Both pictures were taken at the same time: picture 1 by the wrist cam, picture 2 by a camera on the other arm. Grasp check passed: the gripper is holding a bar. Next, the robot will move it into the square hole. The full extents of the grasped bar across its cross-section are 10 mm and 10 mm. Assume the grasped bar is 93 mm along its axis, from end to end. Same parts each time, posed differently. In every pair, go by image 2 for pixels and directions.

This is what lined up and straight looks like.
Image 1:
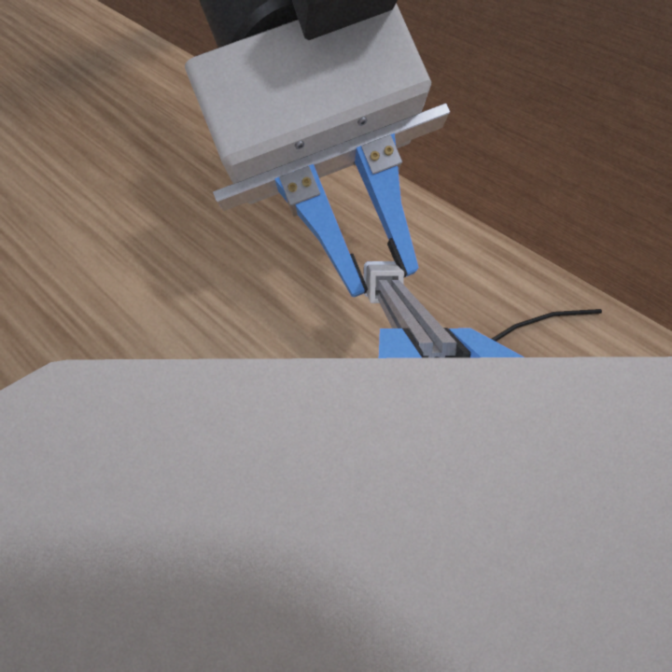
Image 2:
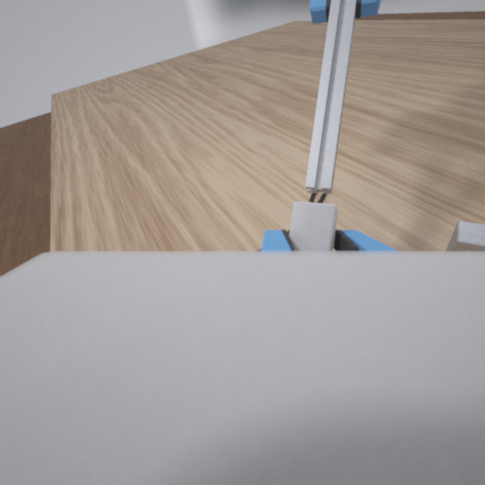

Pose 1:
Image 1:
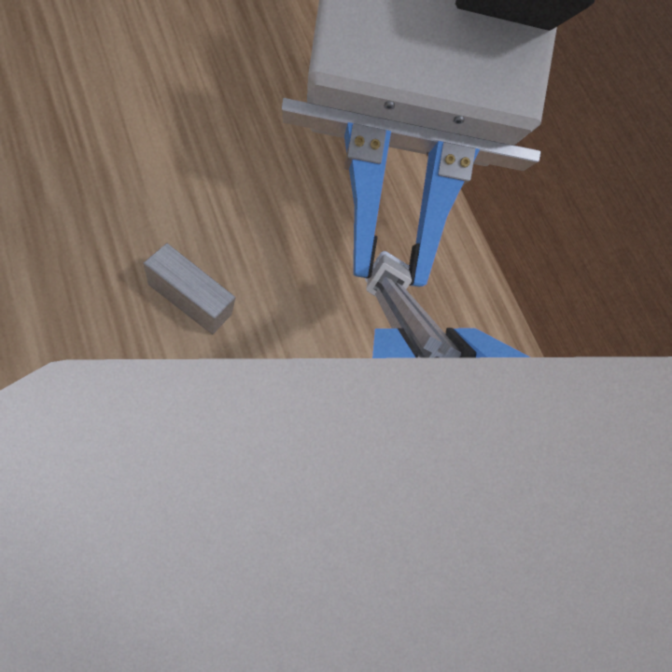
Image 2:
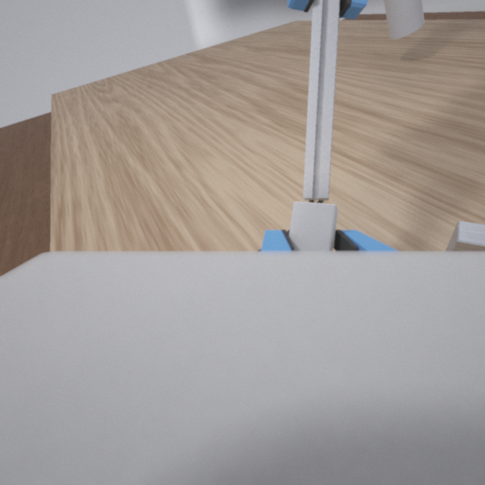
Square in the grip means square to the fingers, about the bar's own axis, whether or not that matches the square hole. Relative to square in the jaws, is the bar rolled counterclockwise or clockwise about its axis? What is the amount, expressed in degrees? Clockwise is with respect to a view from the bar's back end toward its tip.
clockwise, 28°
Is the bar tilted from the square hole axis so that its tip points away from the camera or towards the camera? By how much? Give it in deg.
away, 7°
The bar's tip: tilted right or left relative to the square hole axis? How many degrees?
right, 5°
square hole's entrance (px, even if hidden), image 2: (316, 206)
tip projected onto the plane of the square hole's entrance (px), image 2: (315, 207)
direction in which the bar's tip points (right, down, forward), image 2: [-0.04, 1.00, 0.06]

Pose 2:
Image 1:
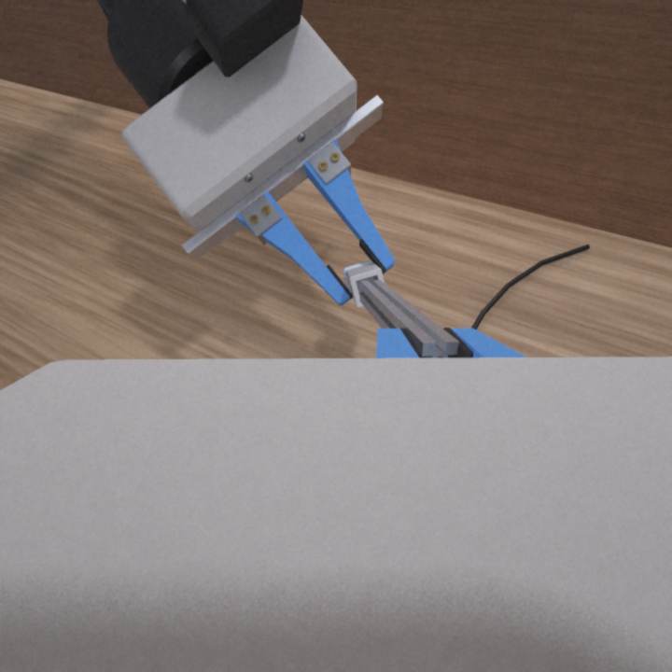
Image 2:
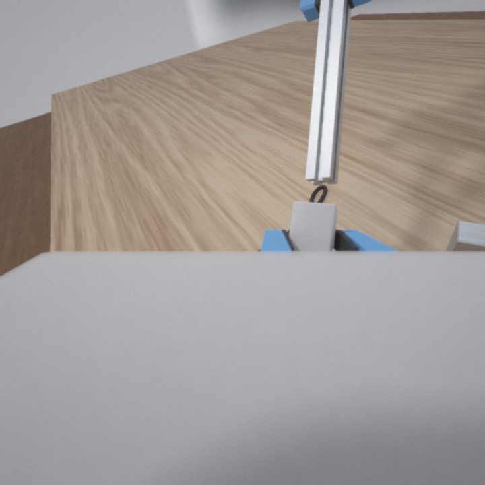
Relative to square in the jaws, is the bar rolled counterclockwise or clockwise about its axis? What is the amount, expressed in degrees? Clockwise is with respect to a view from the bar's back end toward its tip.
0°
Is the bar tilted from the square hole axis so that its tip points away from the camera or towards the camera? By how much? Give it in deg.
towards, 1°
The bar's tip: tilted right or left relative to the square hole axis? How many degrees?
right, 3°
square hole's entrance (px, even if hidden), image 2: (316, 206)
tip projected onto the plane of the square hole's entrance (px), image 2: (318, 206)
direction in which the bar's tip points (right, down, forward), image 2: [-0.10, 0.99, -0.06]

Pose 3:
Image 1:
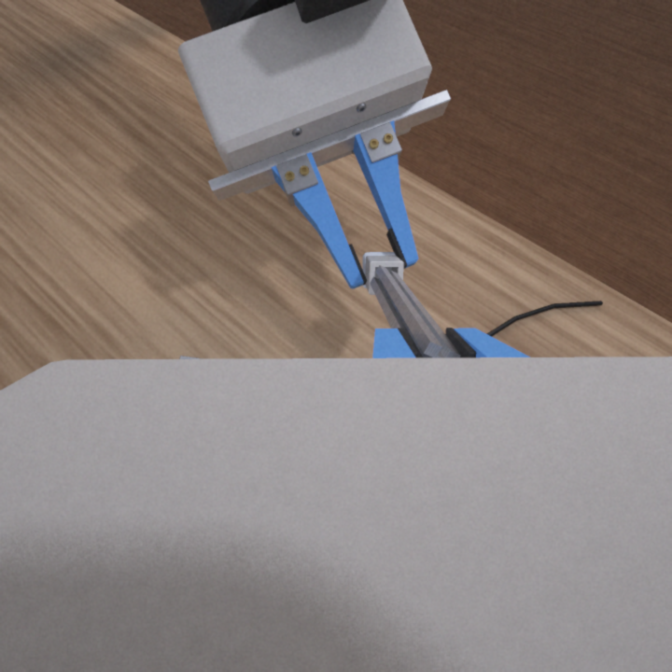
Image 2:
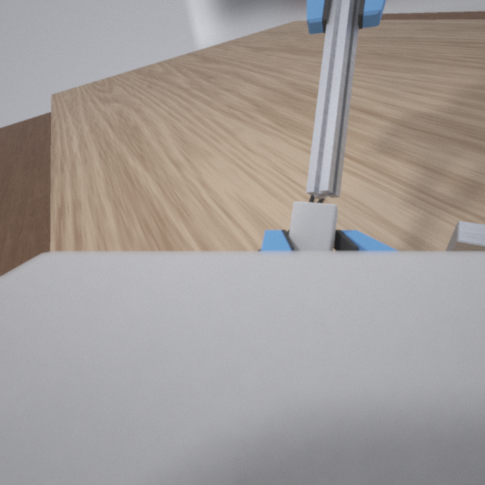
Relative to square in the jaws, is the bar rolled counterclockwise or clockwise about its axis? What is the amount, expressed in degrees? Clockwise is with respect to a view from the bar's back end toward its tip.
clockwise, 26°
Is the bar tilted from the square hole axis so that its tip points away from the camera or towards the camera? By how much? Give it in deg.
towards, 4°
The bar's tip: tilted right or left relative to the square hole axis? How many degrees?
right, 1°
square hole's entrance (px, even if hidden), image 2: (316, 206)
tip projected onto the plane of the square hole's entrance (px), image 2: (321, 206)
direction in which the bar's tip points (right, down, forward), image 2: [-0.14, 0.99, -0.09]

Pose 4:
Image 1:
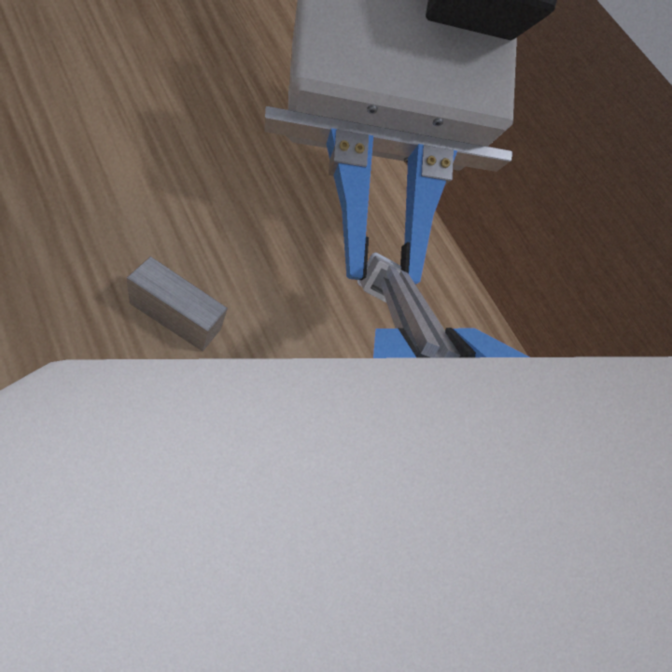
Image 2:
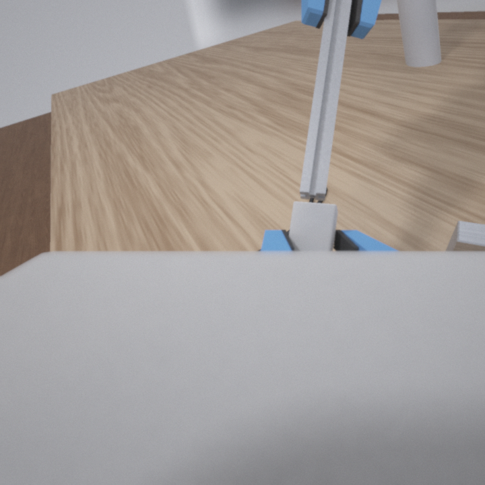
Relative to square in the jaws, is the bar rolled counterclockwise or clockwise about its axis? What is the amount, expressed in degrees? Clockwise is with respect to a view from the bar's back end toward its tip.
clockwise, 22°
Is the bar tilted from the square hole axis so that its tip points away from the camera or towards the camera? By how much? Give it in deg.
towards, 4°
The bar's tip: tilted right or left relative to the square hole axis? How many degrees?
0°
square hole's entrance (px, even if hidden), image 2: (316, 206)
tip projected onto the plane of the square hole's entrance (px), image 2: (311, 204)
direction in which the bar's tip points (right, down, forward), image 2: [-0.16, 0.98, -0.11]

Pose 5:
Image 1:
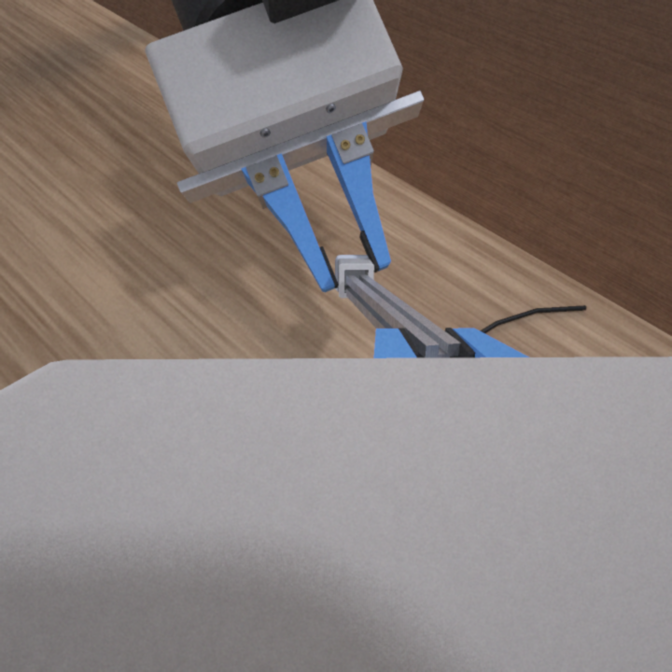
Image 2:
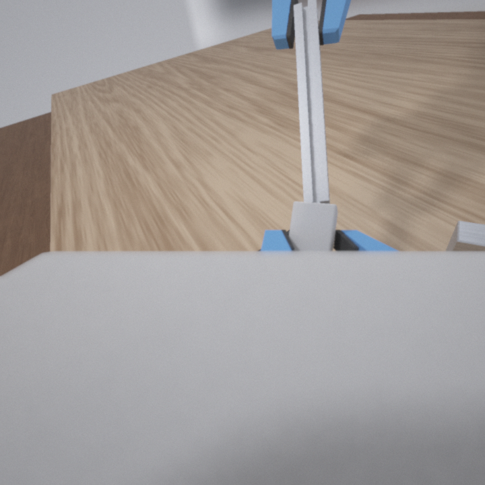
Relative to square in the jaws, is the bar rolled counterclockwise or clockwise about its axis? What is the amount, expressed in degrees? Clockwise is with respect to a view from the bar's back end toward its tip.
0°
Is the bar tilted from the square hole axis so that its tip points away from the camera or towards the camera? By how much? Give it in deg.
towards, 3°
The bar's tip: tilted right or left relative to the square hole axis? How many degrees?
right, 11°
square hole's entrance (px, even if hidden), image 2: (316, 206)
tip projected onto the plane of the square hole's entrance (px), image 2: (317, 207)
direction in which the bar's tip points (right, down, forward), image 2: [0.02, 0.99, -0.13]
